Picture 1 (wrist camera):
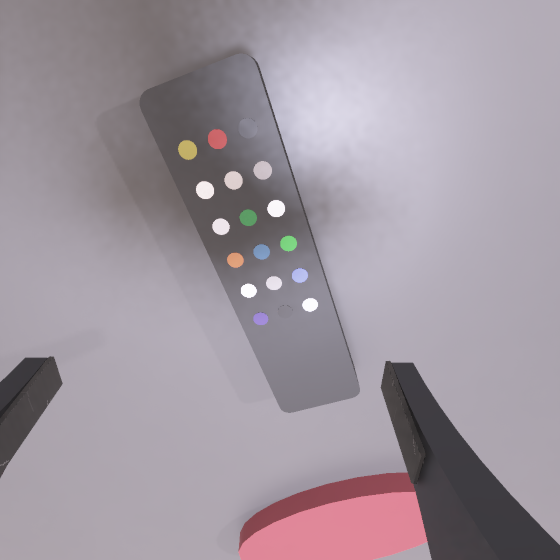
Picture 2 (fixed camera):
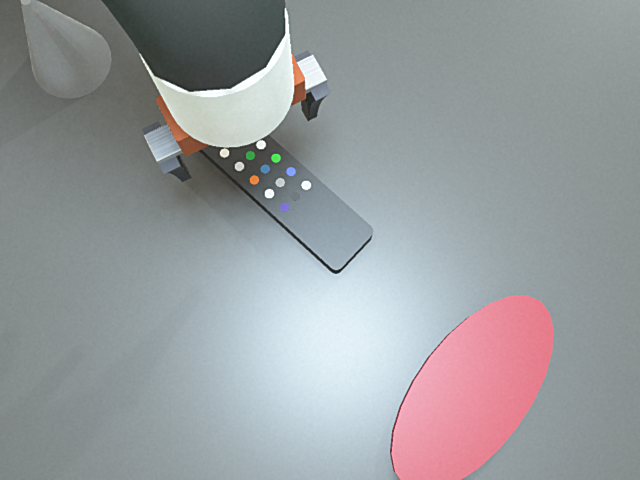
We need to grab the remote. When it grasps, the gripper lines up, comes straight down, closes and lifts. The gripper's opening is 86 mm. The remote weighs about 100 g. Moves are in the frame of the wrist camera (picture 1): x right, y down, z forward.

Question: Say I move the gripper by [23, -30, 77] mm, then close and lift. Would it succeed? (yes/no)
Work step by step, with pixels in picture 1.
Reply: Open fingertips: [203, 266] and [389, 269]
Their height above the table: 8 mm
Way in: clear.
The fingers overlap it by 10 mm from their tips.
Width at the pads: 48 mm
Once gripped, the pads press on it about 15° from head-on.
Weight: about 100 g
Center of mass: [271, 266], 2 mm horizontally from the middle of where it's gripped
The pads can hold that.
Answer: yes

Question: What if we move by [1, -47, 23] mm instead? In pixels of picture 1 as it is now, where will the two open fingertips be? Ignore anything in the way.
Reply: [101, 208] and [365, 213]

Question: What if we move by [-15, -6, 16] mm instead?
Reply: [41, 337] and [321, 341]

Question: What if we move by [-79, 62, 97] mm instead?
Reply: [13, 447] and [181, 449]

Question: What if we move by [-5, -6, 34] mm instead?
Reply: [99, 330] and [344, 333]
